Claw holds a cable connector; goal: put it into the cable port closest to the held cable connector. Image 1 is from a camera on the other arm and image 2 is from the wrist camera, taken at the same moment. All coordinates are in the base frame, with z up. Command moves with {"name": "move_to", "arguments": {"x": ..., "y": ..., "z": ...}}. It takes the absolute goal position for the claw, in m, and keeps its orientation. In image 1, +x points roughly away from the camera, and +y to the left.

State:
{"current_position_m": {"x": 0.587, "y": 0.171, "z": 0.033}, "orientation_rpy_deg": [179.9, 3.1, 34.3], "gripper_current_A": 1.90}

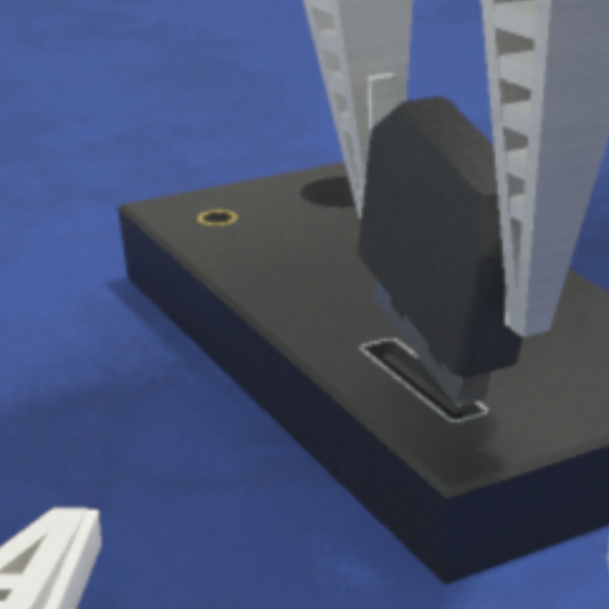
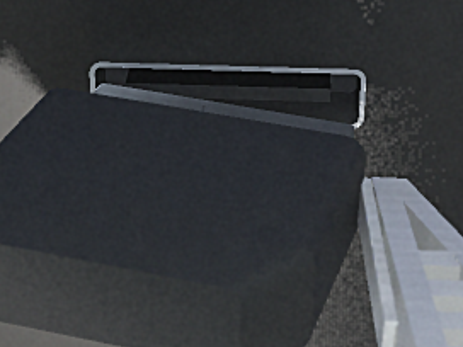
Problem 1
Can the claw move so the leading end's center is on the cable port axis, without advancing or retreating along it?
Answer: {"name": "move_to", "arguments": {"x": 0.586, "y": 0.172, "z": 0.033}}
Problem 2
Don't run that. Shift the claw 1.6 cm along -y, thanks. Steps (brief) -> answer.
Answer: Now at {"x": 0.587, "y": 0.171, "z": 0.033}
Move by {"x": 0.000, "y": -0.016, "z": 0.000}
x: 0.587 + 0.000 = 0.587
y: 0.171 - 0.016 = 0.155
z: 0.033 + 0.000 = 0.033
Final answer: {"name": "move_to", "arguments": {"x": 0.587, "y": 0.155, "z": 0.033}}
